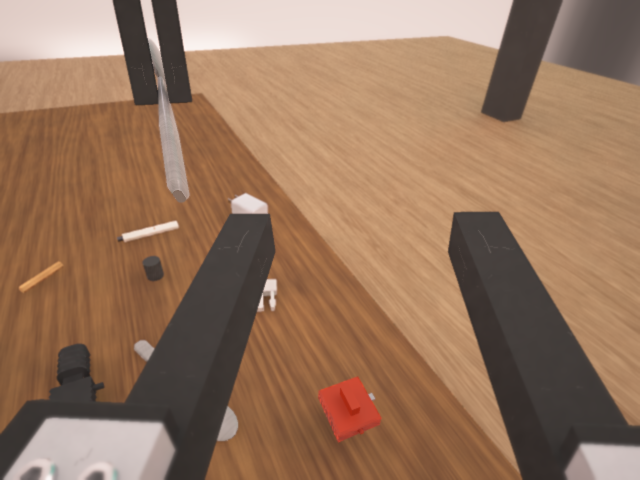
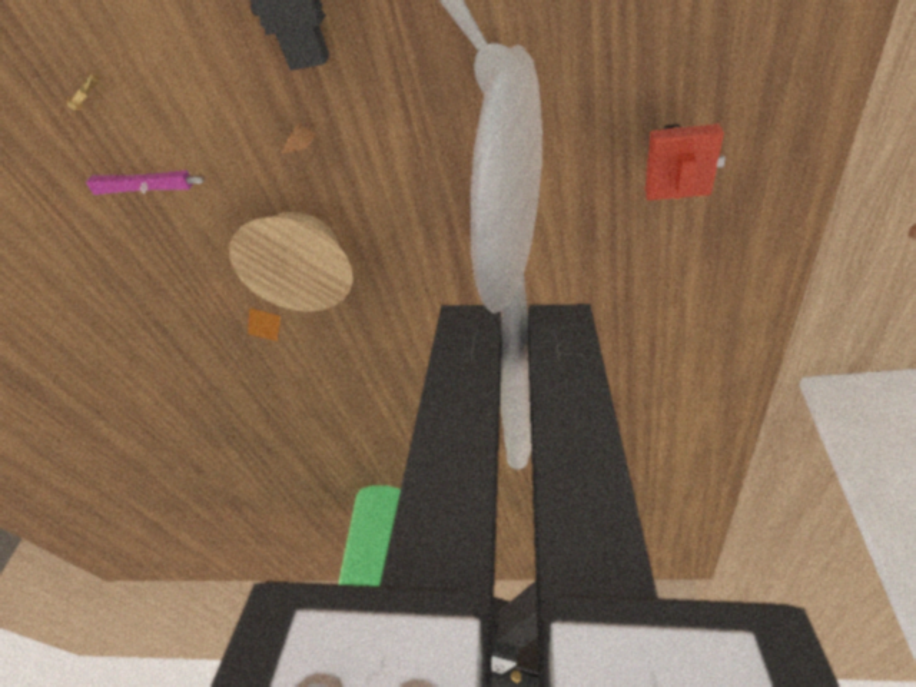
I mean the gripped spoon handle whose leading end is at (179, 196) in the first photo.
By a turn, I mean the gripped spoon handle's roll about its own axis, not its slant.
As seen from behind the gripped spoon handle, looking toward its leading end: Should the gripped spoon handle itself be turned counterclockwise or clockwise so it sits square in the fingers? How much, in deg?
Counterclockwise, 16 degrees
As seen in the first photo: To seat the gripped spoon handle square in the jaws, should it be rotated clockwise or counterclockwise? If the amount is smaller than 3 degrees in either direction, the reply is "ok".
Clockwise
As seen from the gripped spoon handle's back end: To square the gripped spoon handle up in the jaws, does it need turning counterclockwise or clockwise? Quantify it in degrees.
Counterclockwise, 16 degrees
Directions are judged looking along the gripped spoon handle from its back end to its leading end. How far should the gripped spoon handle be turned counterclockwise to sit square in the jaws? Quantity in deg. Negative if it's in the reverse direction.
+16
